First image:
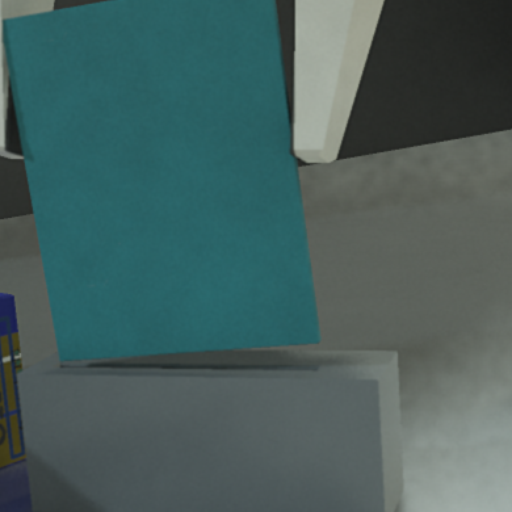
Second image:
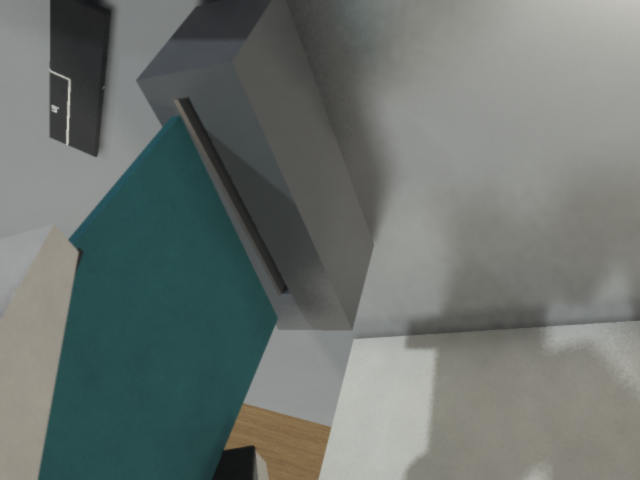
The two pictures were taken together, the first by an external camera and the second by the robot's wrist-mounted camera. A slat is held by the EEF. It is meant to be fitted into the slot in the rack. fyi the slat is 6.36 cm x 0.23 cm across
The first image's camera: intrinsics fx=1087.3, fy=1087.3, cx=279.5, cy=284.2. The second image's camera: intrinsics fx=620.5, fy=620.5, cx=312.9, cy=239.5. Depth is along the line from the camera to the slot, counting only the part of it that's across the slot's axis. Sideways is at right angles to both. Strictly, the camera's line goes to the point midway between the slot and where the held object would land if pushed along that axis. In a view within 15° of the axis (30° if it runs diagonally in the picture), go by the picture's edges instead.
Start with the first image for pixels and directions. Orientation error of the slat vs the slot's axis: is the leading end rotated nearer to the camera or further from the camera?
nearer

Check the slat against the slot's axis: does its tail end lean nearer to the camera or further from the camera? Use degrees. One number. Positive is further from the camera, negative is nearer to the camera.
+2

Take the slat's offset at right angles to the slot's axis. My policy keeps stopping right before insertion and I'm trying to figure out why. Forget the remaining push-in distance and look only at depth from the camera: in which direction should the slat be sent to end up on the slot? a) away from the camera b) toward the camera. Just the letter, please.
a

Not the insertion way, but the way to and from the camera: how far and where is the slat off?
2.7 mm too close to the camera

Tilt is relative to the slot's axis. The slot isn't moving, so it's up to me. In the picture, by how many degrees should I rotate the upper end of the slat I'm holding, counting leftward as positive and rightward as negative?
-4°

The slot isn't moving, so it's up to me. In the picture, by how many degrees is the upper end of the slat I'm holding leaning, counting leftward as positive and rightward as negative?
4°

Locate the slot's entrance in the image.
(182, 366)

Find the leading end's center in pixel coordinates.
(186, 351)

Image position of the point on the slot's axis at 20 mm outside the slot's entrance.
(175, 281)

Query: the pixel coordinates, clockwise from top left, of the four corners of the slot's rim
(55, 366), (60, 363), (318, 366), (315, 369)

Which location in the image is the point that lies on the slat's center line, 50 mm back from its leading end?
(152, 133)

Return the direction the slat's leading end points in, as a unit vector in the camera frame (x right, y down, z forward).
[0.14, 0.98, 0.17]

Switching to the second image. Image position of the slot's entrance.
(240, 211)

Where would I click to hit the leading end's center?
(231, 229)

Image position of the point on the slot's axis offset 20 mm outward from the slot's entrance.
(211, 271)

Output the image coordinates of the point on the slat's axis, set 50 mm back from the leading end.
(135, 399)

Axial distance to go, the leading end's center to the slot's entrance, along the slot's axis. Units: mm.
4.1 mm

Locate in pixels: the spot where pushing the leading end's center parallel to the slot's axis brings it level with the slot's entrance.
(236, 217)

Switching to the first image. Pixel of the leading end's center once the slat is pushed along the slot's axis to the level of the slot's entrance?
(187, 368)
